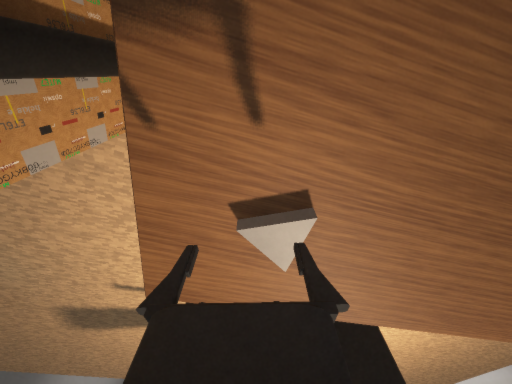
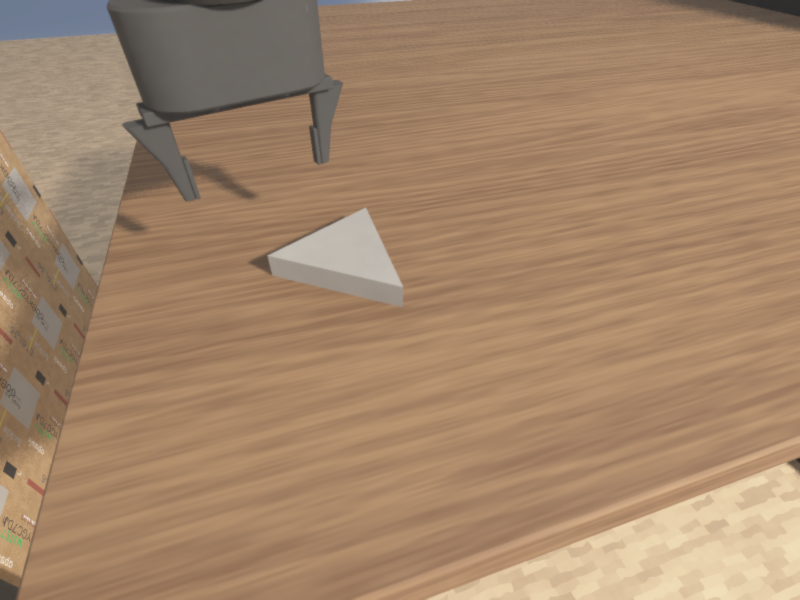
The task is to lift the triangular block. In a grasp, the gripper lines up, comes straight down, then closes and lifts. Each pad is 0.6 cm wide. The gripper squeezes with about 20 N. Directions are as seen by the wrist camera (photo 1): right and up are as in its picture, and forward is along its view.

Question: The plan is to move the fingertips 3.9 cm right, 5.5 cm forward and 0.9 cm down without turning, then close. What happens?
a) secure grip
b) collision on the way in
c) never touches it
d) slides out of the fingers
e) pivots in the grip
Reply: b

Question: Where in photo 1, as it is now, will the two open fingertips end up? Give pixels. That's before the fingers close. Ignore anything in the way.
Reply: (252, 239) and (320, 238)

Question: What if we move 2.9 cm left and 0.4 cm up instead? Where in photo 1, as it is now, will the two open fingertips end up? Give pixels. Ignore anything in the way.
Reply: (158, 242) and (253, 240)

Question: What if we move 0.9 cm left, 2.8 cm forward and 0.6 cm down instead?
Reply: (198, 244) and (277, 242)

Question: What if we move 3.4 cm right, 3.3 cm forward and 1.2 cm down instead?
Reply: (246, 249) and (323, 248)

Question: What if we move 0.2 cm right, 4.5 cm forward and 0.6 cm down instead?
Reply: (215, 239) and (286, 238)

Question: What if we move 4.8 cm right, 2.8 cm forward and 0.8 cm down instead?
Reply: (262, 246) and (341, 244)
